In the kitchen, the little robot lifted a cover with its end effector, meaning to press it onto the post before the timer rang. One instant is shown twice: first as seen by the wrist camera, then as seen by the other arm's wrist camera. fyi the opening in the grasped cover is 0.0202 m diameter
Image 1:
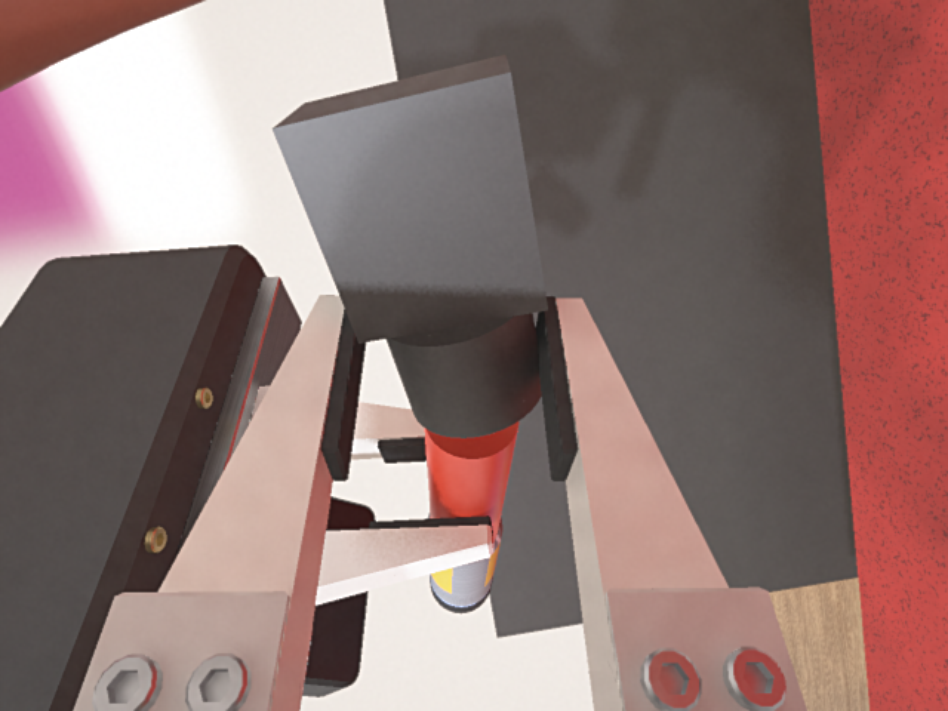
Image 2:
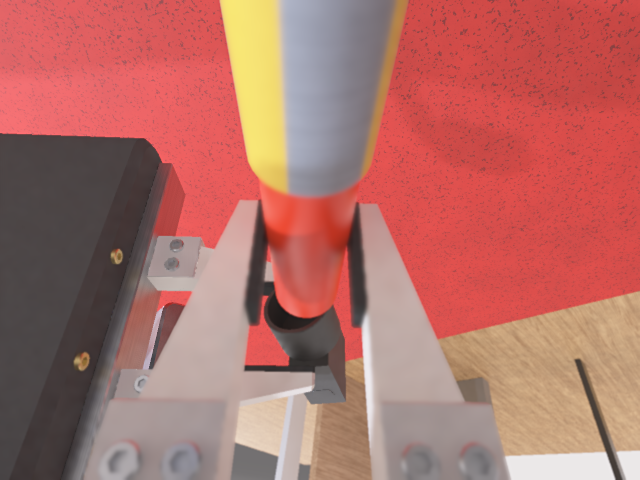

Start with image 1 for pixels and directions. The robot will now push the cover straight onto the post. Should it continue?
No. Tilt the cover's rear end 15.1 degrees right and 15.9 degrees towards the camera, pivoting on its leading end. Shift the cover 0.7 mm left and 3.4 mm away from the camera. Then guide it straight on.
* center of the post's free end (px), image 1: (471, 416)
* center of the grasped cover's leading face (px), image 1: (477, 391)
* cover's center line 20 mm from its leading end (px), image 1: (450, 290)
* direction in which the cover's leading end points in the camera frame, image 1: [0.21, 0.80, 0.57]
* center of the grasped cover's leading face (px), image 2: (295, 303)
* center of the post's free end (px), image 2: (306, 287)
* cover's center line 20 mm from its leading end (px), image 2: (311, 334)
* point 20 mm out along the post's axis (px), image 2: (306, 311)
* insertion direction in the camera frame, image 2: [0.04, -0.52, -0.85]
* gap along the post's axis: 13.8 mm
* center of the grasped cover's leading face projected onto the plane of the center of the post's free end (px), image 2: (295, 286)
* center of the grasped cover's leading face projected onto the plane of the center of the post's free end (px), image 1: (474, 431)
